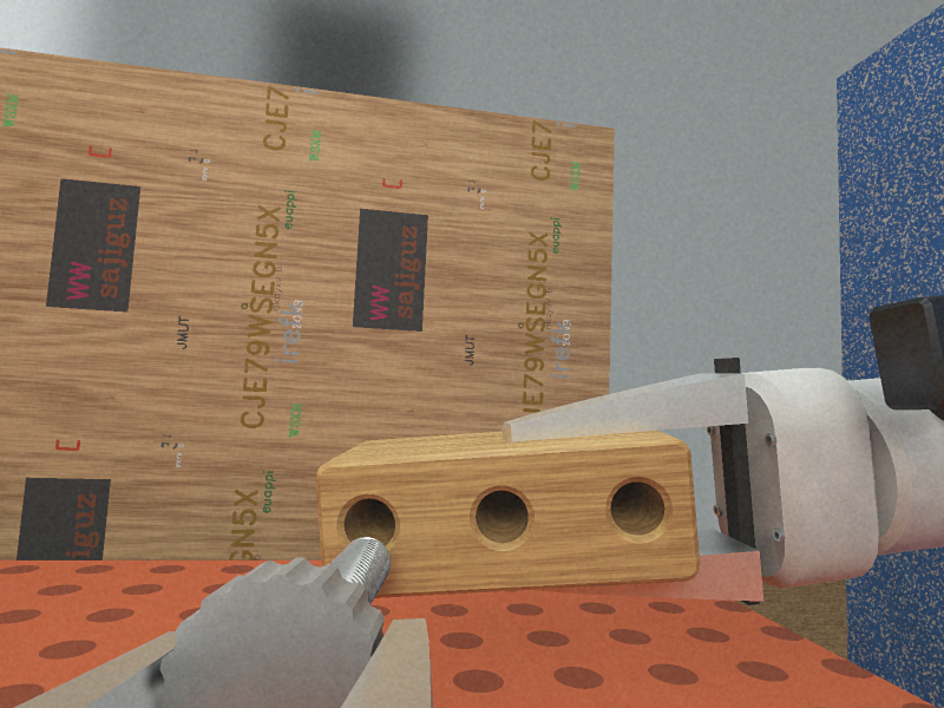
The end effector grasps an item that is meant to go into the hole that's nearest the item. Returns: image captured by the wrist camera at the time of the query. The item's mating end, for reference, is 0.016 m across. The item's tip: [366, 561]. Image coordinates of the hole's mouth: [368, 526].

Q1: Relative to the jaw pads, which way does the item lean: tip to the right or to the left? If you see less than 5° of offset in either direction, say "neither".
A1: neither
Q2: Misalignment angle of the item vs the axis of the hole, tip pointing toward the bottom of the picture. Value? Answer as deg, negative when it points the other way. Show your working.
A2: Tip at [366, 561]
50 mm back along its center line: [327, 614]
If it were straight, that would be at [316, 632]
The difference has a component of 17.9 px toward the top of the picture
At about 4.3 px/mm, that's 17.9 / 4.3 = 4.2 mm
Its back end leans asin(4.2 / 50) = 5° that way, so its tip points toward the bottom of the picture
=> +5
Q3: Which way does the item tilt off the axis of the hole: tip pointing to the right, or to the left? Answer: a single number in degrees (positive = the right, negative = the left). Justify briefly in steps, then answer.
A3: Tip at [366, 561]
50 mm back along its center line: [327, 614]
If it were straight, that would be at [316, 632]
The difference has a component of 10.0 px to the right
At about 4.2 px/mm, that's 10.0 / 4.2 = 2.4 mm
Its back end leans asin(2.4 / 50) = 3° that way, so its tip points to the left
=> -3
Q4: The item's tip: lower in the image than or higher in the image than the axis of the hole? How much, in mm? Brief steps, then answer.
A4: Tip at [366, 561], hole at [368, 526]
Gap along the axis ≈ 7.2 mm
Pushed straight in, it lands at [371, 554]
Its miss has a component of 27.9 px toward the bottom of the picture
Scale that way ≈ 3.04 px/mm
Offset = 27.9 / 3.04 = 9.2 mm
=> lower, 9.2 mm
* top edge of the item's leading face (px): [367, 538]
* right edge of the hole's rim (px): [394, 526]
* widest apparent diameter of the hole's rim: 53 px
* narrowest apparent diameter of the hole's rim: 51 px
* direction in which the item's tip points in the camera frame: [0.01, 0.10, 0.99]
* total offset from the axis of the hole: 9.3 mm
